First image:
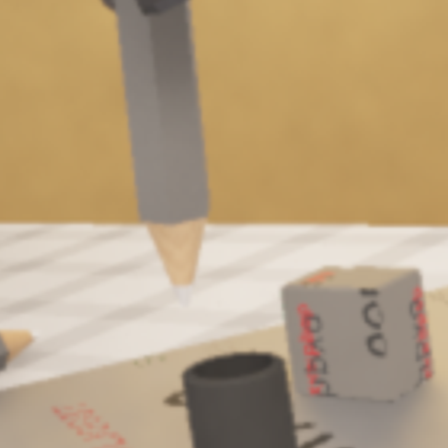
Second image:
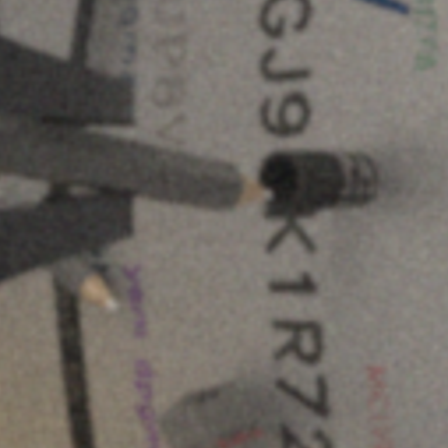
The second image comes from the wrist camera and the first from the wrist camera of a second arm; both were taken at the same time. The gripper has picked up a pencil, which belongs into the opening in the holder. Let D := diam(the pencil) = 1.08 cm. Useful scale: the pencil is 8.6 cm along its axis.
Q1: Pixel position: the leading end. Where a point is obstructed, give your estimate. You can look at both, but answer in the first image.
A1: x=185, y=305
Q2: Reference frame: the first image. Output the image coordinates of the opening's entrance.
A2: x=233, y=366
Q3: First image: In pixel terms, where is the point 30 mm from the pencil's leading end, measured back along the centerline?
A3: x=162, y=98
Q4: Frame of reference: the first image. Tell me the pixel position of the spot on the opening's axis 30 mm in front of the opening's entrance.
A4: x=200, y=155
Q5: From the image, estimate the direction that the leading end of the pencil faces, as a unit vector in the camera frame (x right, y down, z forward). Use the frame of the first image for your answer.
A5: [0.12, 0.95, 0.29]
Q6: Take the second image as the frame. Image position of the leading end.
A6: x=269, y=196
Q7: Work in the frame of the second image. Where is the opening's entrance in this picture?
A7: x=279, y=181
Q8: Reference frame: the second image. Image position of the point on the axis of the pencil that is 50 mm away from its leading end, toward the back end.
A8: x=92, y=160
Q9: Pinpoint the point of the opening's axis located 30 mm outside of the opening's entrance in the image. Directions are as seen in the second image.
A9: x=187, y=183
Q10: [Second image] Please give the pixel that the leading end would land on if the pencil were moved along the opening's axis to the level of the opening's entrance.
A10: x=295, y=194
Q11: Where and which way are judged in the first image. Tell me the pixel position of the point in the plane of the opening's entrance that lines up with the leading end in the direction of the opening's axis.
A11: x=194, y=368
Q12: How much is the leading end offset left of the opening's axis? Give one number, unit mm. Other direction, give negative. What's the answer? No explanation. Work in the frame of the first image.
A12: 5
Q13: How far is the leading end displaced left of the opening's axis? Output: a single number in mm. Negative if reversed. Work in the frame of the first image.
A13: 5
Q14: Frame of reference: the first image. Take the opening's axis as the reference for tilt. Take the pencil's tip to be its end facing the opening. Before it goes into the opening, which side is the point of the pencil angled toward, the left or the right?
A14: It's angled toward the left.
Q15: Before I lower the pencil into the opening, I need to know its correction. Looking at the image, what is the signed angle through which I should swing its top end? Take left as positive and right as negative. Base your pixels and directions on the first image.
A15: 3°
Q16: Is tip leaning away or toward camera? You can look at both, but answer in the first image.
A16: away
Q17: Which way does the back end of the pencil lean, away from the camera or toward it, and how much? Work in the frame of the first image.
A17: Toward the camera, 8 degrees.
